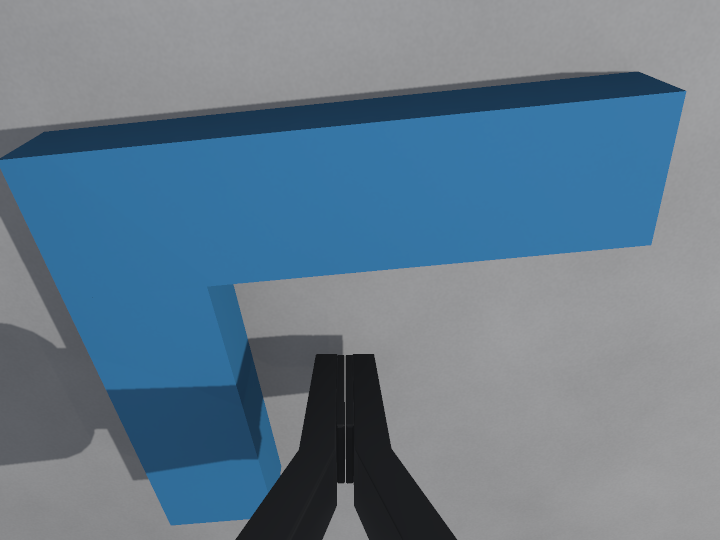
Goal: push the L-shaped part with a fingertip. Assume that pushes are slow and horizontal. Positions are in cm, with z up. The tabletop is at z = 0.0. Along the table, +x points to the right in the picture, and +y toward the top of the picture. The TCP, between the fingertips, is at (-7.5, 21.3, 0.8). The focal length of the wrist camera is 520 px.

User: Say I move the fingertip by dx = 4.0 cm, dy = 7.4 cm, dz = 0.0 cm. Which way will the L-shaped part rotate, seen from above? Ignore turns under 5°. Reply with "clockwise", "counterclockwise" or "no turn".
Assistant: counterclockwise

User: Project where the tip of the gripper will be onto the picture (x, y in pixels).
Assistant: (569, 62)

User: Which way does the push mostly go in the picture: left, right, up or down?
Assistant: up

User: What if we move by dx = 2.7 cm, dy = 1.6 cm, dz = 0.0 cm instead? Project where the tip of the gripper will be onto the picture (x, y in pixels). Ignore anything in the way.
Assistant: (461, 330)

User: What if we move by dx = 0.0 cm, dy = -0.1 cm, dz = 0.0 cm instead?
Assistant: (345, 387)
